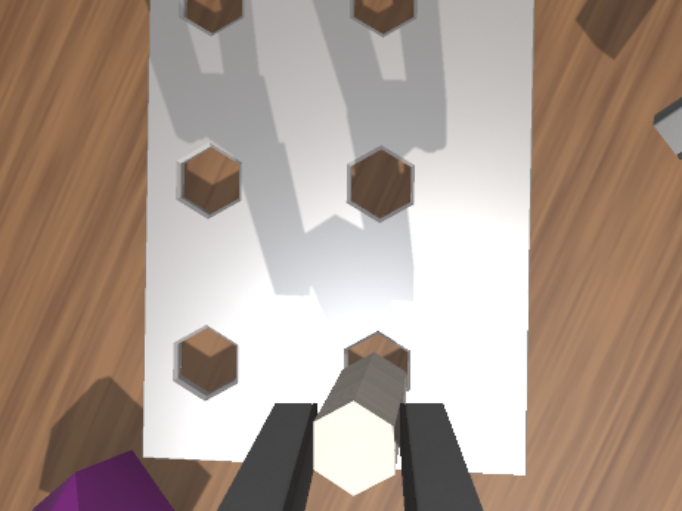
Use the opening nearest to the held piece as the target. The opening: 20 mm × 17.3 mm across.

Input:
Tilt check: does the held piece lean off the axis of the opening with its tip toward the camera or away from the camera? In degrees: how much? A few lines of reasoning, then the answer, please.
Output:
Tip at x=374, y=389
30 mm back along its center line: x=354, y=444
If it were straight, that would be at x=364, y=444
The difference has a component of 2.2 px away from the camera
At about 4.76 px/mm, that's 2.2 / 4.76 = 0.5 mm
Its rear end leans asin(0.5 / 30) = 1° that way, so its tip points toward the camera
Final answer: toward, 1°
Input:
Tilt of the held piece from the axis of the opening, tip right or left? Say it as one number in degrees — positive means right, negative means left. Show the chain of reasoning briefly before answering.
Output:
Tip at x=374, y=389
30 mm back along its center line: x=354, y=444
If it were straight, that would be at x=364, y=444
The difference has a component of 9.9 px left
At about 4.8 px/mm, that's 9.9 / 4.8 = 2.1 mm
Its rear end leans asin(2.1 / 30) = 4° that way, so its tip points right
Final answer: 4
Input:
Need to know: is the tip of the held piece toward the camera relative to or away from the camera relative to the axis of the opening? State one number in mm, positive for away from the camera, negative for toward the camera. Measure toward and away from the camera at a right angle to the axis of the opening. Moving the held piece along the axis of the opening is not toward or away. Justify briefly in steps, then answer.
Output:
Tip at x=374, y=389, opening at x=377, y=369
Gap along the axis ≈ 15.0 mm
Pushed straight in, it lands at x=377, y=369
Its miss has a component of 0.0 px toward the camera
Scale that way ≈ 3.48 px/mm
Offset = 0.0 / 3.48 = 0.0 mm
Final answer: 0.0
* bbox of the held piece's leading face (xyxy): [342, 354, 406, 425]
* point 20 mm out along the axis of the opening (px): x=372, y=397
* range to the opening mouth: 17.6 cm
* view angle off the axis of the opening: 20°
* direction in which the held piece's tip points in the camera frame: [0.13, -0.01, 0.99]
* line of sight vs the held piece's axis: 23°
